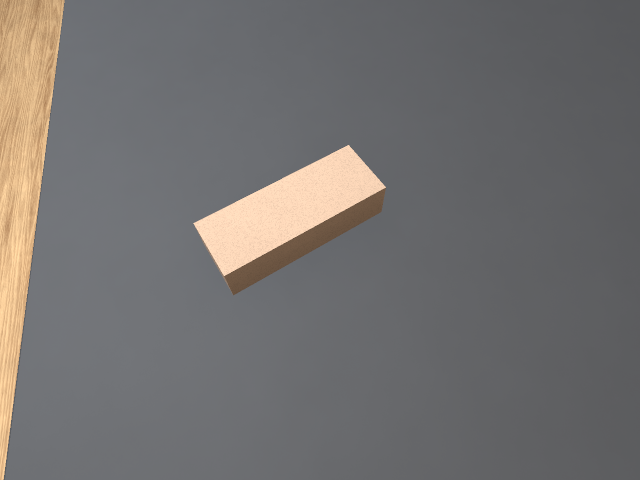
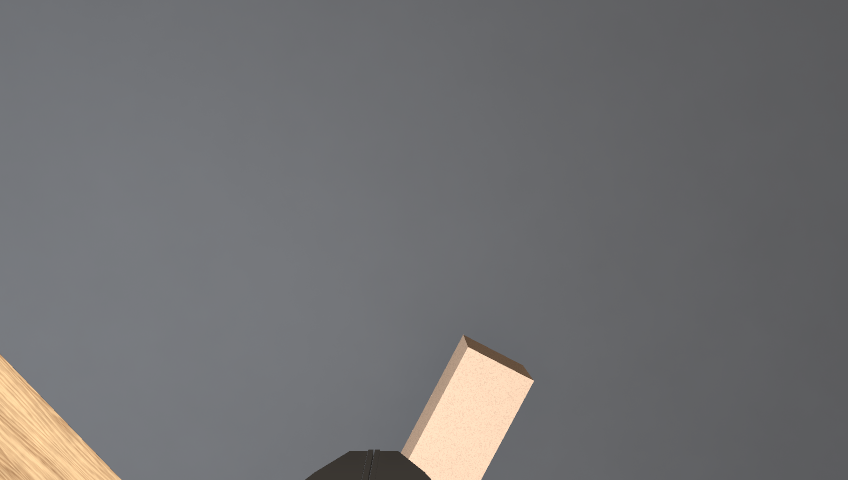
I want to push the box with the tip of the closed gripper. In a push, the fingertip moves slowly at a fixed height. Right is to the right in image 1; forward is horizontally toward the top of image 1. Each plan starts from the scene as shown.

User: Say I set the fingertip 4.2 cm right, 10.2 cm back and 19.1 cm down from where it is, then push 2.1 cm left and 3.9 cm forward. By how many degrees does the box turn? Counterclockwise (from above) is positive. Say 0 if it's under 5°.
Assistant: 29

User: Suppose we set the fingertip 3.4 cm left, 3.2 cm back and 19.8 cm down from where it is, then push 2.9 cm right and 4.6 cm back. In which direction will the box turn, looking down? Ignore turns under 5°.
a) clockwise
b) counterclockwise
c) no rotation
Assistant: a

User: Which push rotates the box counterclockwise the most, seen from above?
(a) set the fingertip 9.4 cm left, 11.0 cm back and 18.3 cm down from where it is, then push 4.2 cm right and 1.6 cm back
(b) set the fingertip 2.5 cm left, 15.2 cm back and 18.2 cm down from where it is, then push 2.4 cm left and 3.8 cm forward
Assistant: (a)

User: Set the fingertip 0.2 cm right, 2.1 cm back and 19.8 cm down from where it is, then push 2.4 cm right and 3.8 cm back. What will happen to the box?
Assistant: It slides, and turns clockwise by about 25° (seen from above).

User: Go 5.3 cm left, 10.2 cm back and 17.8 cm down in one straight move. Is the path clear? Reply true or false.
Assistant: false

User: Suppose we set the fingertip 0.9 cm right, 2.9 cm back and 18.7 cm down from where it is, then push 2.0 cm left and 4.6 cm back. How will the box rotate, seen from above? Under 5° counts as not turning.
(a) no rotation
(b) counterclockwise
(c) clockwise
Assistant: c

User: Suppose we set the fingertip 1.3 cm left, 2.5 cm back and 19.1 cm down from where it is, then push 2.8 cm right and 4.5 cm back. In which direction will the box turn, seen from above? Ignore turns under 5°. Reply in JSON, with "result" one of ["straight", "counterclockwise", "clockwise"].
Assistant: {"result": "clockwise"}

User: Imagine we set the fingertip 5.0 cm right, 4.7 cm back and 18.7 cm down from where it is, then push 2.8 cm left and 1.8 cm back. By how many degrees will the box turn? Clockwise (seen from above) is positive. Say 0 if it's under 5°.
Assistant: 0

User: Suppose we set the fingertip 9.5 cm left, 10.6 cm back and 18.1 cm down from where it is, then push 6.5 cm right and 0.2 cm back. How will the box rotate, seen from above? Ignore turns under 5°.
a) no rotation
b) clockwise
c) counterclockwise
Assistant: c

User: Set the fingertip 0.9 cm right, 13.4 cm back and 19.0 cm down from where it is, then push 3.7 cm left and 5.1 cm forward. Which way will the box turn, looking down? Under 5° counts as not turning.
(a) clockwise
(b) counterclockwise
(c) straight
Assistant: a
